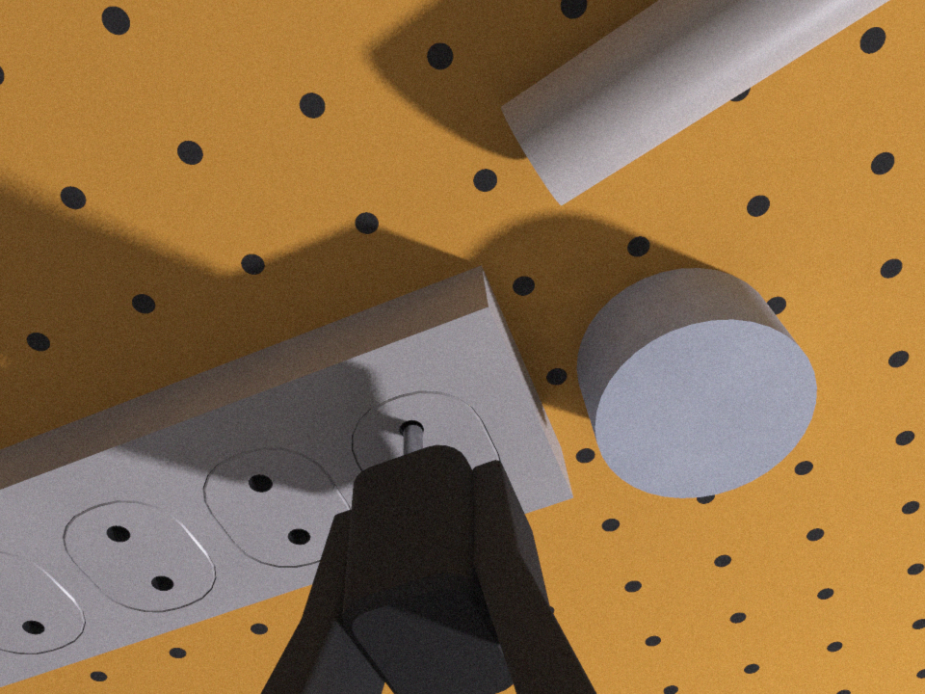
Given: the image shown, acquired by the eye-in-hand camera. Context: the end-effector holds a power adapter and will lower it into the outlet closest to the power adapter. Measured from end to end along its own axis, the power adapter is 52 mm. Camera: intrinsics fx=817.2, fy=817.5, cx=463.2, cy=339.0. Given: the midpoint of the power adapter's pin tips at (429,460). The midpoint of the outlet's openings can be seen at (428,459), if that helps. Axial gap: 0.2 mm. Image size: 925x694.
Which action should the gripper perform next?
It's lined up and straight, so push it straight in.

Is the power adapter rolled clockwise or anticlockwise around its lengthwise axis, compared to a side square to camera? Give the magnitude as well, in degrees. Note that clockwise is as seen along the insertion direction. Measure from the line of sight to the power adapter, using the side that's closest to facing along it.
21 deg anticlockwise
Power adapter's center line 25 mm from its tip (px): (432,540)
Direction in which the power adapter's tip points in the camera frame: [-0.06, -0.53, 0.85]
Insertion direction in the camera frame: [-0.06, -0.53, 0.85]
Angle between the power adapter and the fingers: 9 deg
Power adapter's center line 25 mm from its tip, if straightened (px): (432,540)
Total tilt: 0 deg
